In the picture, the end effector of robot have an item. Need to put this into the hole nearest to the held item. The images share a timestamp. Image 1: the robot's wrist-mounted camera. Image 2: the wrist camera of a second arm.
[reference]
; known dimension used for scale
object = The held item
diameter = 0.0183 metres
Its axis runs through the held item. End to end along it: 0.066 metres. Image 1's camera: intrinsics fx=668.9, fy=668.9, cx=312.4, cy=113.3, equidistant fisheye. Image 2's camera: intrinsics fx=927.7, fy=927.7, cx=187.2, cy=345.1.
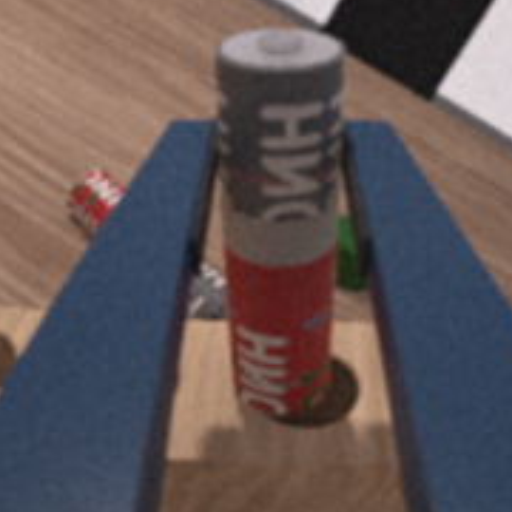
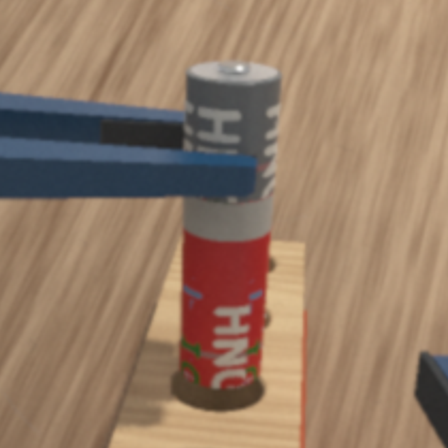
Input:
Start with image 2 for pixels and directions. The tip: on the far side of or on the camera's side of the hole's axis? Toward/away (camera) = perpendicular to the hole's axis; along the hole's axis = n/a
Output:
far side
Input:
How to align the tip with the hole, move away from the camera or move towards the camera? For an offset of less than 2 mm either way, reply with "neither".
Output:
towards
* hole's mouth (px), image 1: x=306, y=385
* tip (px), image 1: x=280, y=379
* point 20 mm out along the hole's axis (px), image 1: x=307, y=307
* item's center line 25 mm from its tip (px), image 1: x=280, y=277
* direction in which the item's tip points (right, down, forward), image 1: [-0.02, 0.91, 0.40]
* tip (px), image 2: x=220, y=368
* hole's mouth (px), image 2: x=217, y=385
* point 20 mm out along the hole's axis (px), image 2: x=221, y=303
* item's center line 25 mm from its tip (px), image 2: x=224, y=265
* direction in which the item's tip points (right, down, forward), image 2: [-0.02, 0.88, 0.48]
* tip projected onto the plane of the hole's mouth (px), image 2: x=219, y=374
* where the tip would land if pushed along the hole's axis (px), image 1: x=280, y=384
